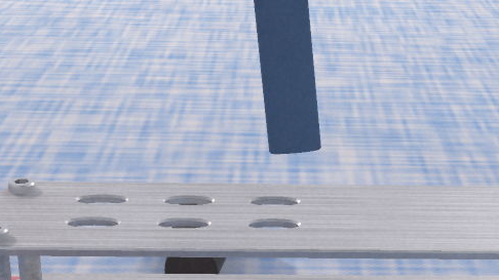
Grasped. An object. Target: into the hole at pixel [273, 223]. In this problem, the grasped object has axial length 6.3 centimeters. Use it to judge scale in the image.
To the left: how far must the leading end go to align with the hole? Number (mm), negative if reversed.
+4.3
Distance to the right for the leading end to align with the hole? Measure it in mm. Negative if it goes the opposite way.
-4.3
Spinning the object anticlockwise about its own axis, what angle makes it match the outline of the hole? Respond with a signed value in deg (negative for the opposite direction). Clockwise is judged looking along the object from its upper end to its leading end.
+1
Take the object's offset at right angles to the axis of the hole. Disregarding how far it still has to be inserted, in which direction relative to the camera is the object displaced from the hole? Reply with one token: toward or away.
toward
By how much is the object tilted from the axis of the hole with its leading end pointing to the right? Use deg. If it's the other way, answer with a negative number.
+6
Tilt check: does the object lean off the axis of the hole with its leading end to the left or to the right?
right
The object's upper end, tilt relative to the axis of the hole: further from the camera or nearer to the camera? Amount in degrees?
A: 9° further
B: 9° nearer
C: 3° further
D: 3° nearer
A
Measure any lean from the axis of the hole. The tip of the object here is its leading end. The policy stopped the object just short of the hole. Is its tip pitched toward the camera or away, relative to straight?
Its tip is pitched toward the camera.
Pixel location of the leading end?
[295, 151]
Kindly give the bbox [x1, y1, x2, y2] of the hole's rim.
[248, 219, 298, 228]
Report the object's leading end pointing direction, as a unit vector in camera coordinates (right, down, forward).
[0.08, 0.96, 0.28]
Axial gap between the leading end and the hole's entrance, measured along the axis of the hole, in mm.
19.2 mm
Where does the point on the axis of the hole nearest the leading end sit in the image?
[273, 136]
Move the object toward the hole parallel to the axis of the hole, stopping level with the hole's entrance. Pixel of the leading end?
[294, 241]
